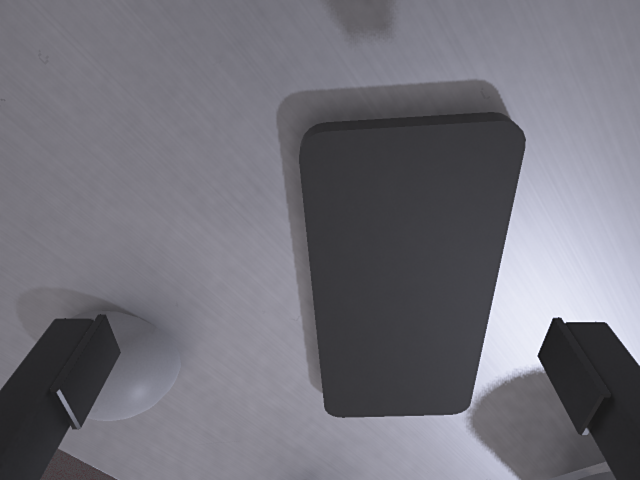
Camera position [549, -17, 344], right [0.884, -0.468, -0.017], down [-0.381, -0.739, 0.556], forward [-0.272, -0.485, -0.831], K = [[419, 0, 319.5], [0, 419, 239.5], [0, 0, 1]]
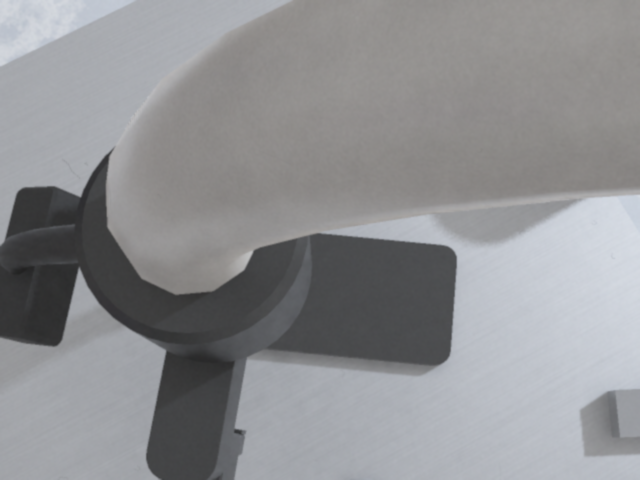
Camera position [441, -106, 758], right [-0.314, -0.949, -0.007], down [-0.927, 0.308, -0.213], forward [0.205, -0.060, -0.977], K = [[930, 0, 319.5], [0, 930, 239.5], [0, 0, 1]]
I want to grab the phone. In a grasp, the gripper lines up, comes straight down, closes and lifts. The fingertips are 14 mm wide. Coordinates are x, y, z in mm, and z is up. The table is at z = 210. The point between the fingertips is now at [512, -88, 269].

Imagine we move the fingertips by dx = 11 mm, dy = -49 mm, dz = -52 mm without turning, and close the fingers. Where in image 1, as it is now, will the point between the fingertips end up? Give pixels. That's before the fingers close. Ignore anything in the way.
[406, 306]

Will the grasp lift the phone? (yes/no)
yes

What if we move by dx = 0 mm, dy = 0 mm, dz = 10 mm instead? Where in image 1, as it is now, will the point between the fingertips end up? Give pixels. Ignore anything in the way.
[327, 366]

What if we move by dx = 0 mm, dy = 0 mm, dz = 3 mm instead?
[327, 343]

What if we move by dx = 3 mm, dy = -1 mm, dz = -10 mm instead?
[340, 306]

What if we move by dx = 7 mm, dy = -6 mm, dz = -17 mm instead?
[360, 296]

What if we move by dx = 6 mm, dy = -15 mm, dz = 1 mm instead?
[372, 365]

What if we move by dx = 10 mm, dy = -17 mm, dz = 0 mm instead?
[387, 361]

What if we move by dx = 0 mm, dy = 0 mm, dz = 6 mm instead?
[327, 351]
